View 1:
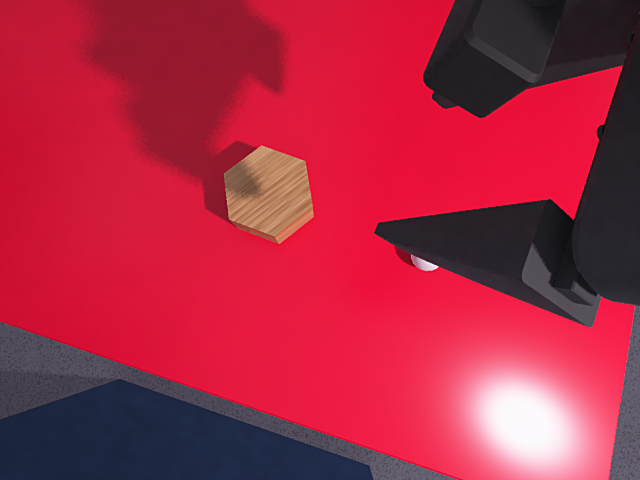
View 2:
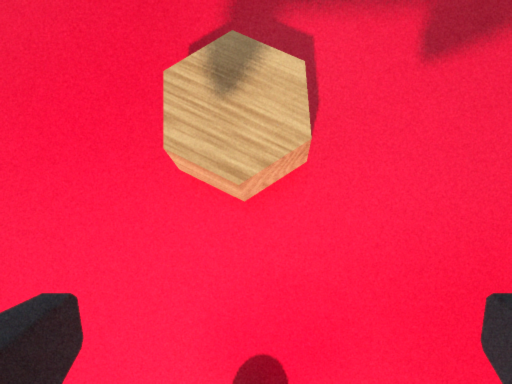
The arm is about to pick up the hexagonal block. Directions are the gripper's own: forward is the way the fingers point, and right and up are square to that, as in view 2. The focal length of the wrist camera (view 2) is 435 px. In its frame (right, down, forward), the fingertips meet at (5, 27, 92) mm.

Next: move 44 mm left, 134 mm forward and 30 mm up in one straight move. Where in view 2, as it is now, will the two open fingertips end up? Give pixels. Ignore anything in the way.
(101, 114) and (272, 110)

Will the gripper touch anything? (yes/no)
no
